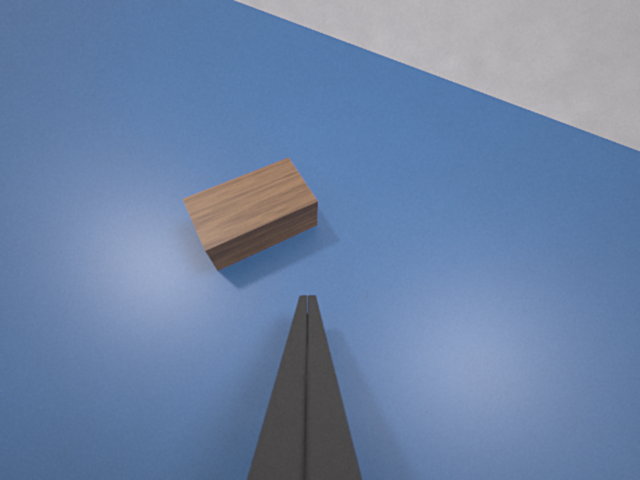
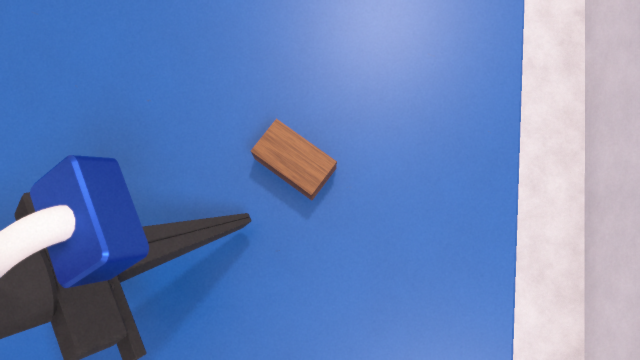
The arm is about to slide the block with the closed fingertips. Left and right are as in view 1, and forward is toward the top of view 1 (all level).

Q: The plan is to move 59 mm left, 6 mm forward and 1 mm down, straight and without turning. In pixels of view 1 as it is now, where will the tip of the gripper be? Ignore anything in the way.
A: [163, 293]

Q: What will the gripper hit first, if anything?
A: Nothing

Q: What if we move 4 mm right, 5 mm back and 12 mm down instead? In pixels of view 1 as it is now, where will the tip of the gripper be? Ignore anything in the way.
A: [317, 326]

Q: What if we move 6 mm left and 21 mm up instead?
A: [289, 287]

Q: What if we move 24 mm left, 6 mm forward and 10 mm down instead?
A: [252, 300]

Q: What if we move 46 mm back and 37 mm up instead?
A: [303, 445]

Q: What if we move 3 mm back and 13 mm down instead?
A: [308, 323]

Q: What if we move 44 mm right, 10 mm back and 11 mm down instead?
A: [411, 339]

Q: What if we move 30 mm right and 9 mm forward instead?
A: [379, 287]

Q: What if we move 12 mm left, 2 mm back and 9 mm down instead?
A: [278, 318]
